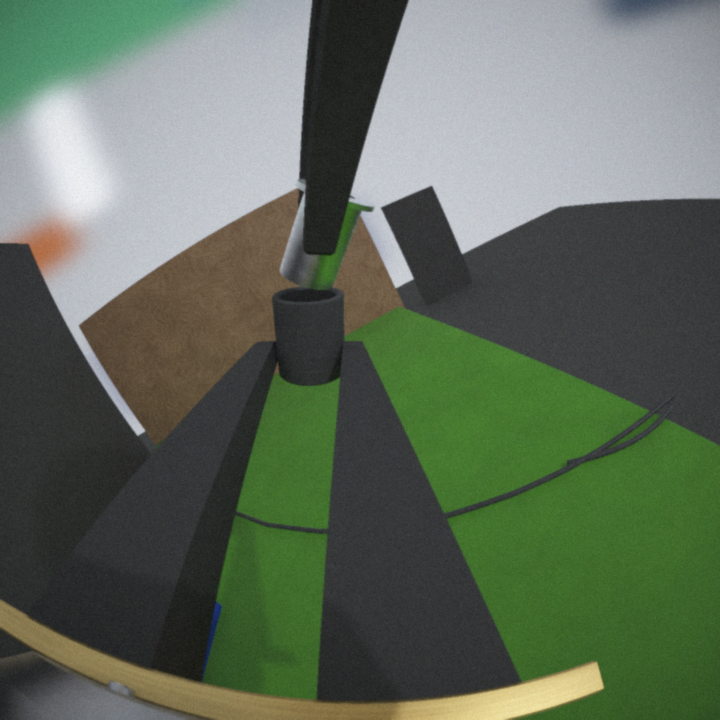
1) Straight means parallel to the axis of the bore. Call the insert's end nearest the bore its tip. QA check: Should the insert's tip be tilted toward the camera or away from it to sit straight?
The tip should be tilted 10° toward the camera.

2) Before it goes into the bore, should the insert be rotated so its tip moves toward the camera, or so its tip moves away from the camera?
It should be rotated so its tip moves toward the camera.

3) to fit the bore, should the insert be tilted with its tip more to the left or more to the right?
right

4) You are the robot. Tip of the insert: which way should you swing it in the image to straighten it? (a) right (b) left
a

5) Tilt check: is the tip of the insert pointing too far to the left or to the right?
left
